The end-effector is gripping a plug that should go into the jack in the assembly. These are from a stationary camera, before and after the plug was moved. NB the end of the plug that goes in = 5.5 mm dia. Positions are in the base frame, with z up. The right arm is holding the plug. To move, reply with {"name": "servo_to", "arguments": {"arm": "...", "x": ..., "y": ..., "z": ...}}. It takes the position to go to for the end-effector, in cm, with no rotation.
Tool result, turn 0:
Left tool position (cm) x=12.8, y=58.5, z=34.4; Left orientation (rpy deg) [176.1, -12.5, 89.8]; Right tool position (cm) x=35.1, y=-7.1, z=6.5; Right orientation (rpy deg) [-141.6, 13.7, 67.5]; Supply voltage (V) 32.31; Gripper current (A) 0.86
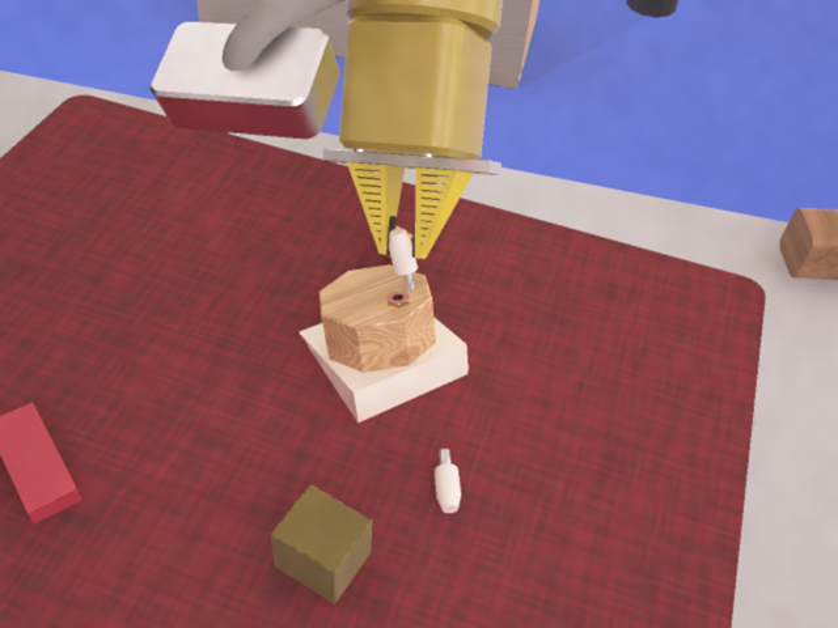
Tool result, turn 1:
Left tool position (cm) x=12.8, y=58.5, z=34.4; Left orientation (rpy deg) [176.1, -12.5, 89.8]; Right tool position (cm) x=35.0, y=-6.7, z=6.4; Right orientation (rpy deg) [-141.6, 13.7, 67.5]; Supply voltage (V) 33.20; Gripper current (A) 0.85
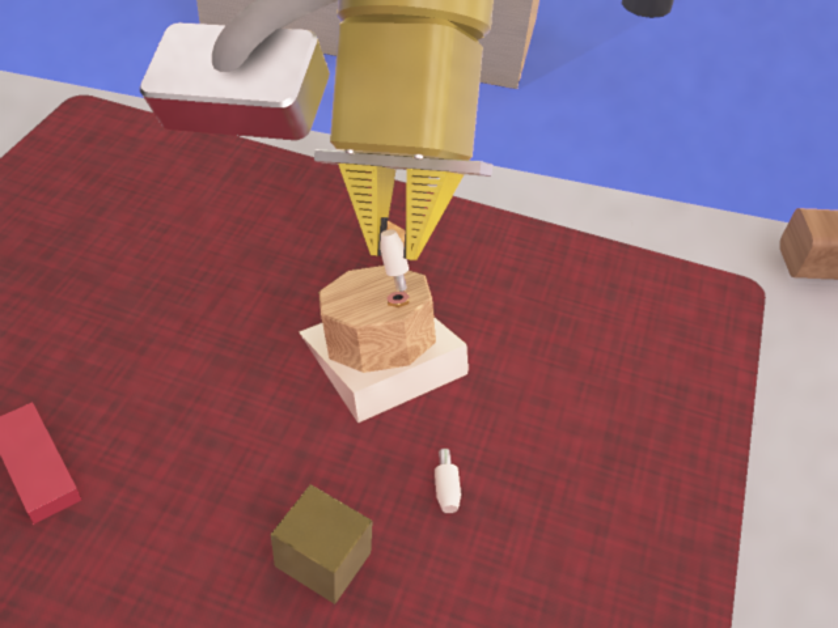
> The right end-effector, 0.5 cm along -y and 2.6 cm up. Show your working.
Now at x=35.0, y=-6.7, z=6.4
Move by x=0.0, y=-0.5, z=2.6
x: 35.0 + 0.0 = 35.0
y: -6.7 - 0.5 = -7.2
z: 6.4 + 2.6 = 9.0
Answer: {"name": "servo_to", "arguments": {"arm": "right", "x": 35.0, "y": -7.2, "z": 9.0}}
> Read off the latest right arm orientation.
[-141.6, 13.7, 67.5]
